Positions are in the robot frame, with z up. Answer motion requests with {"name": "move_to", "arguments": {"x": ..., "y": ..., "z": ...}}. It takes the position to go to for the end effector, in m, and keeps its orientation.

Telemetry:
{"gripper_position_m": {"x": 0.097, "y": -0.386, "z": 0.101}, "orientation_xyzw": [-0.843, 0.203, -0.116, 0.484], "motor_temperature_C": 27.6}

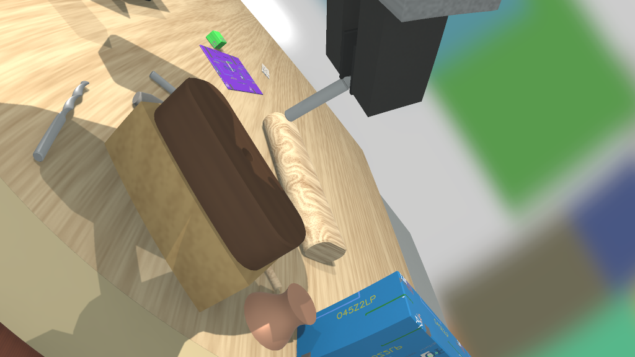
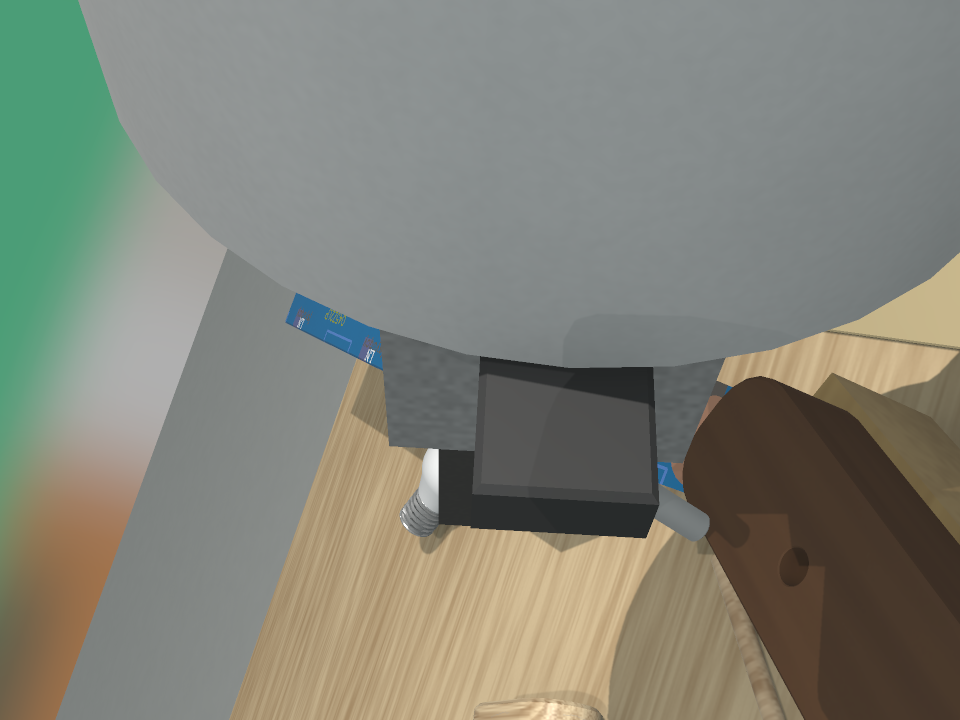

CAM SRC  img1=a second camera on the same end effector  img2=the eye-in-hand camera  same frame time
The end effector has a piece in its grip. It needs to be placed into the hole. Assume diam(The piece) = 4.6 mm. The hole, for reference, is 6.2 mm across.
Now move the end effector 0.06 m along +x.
{"name": "move_to", "arguments": {"x": 0.157, "y": -0.386, "z": 0.101}}
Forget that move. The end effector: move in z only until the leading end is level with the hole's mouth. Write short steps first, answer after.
Now at {"x": 0.097, "y": -0.386, "z": 0.101}
Move by {"x": 0.000, "y": 0.000, "z": -0.022}
x: 0.097 + 0.000 = 0.097
y: -0.386 + 0.000 = -0.386
z: 0.101 - 0.022 = 0.079
Answer: {"name": "move_to", "arguments": {"x": 0.097, "y": -0.386, "z": 0.079}}
